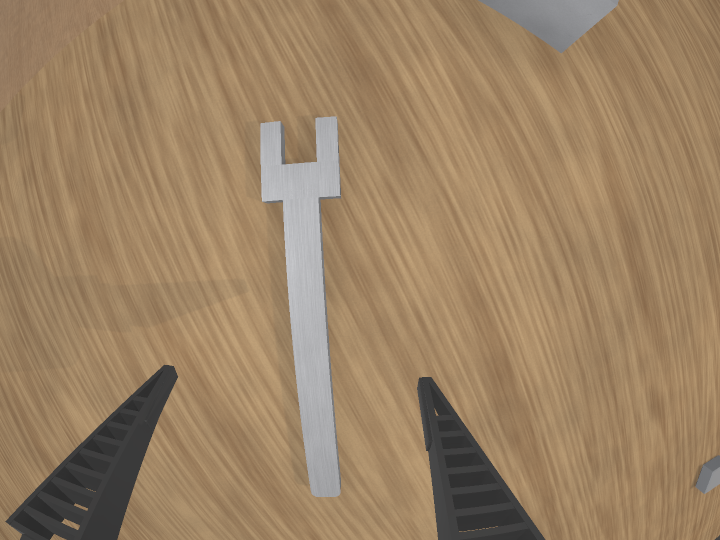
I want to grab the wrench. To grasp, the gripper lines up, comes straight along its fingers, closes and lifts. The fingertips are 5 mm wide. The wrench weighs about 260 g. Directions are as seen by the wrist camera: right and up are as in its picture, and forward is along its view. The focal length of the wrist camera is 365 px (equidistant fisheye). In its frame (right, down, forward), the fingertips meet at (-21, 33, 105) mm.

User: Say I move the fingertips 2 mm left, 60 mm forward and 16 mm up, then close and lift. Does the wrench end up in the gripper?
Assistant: Yes.
